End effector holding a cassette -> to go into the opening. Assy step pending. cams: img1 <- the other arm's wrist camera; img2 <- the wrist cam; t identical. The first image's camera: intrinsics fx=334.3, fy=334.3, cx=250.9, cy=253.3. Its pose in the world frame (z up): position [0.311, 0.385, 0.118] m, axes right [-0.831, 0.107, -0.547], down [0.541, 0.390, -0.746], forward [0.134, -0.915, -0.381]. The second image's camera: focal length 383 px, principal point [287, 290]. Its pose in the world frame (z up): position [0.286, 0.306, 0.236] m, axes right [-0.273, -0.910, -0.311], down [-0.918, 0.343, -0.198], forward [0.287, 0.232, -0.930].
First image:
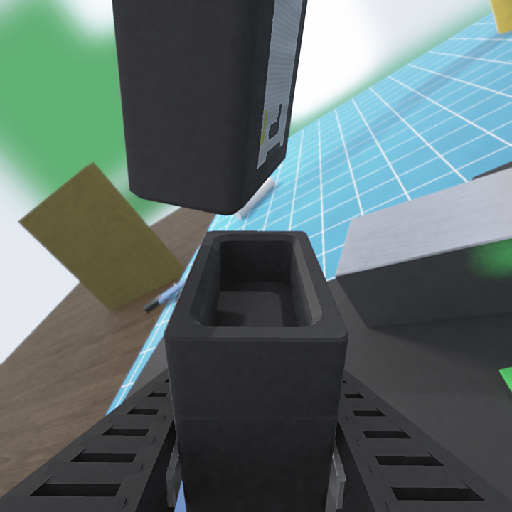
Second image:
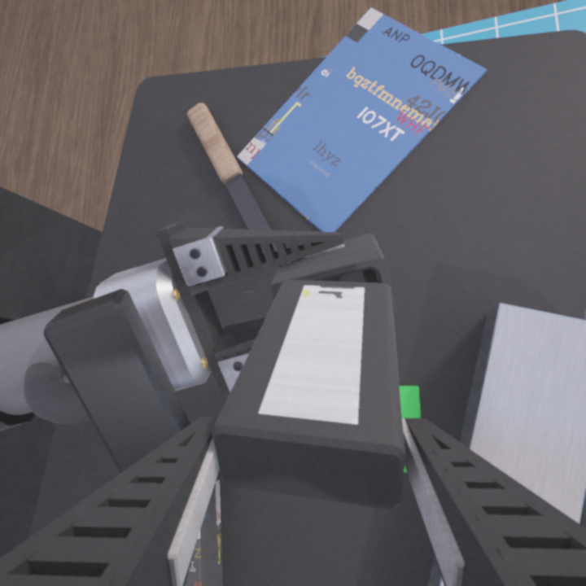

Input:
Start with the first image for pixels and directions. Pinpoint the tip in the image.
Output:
[223, 175]
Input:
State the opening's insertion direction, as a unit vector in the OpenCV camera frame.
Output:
[0.00, 0.92, 0.39]
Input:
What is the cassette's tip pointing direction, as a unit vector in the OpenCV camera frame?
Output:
[-0.09, 0.86, 0.50]
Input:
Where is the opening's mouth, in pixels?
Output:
[255, 267]
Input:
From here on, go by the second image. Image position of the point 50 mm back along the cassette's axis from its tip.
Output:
[315, 407]
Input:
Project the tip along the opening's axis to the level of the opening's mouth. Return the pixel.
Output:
[334, 285]
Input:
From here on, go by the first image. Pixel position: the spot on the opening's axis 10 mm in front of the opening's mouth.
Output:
[255, 218]
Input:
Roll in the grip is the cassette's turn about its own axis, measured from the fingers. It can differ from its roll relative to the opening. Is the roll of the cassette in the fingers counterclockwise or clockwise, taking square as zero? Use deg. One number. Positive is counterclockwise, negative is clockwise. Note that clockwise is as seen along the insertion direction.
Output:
0.9
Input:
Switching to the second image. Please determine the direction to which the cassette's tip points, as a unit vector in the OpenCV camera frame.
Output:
[0.20, -0.45, 0.87]
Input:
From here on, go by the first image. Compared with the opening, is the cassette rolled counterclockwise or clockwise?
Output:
Clockwise
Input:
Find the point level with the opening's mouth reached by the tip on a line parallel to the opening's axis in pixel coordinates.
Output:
[226, 262]
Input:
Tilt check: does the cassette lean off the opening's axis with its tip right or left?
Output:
Left
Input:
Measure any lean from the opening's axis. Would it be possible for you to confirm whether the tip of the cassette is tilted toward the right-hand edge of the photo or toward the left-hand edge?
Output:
It is tilted toward the left-hand edge.
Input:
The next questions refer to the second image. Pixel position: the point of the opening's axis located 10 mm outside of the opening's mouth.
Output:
[333, 311]
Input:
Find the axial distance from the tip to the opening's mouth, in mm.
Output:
18 mm
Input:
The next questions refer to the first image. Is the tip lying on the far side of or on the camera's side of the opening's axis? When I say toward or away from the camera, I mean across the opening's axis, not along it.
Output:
Far side
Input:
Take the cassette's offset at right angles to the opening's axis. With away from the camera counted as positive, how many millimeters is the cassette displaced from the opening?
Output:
2 mm
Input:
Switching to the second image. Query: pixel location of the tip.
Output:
[335, 302]
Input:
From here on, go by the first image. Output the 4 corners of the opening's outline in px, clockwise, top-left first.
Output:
[220, 235], [291, 235], [316, 321], [195, 321]
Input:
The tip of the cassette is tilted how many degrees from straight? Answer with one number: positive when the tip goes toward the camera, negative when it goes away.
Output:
-7.2°
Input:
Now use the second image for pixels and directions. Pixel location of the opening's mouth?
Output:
[333, 301]
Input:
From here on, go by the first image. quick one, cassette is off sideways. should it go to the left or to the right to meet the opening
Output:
to the right
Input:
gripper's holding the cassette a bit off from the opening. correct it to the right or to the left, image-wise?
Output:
to the right
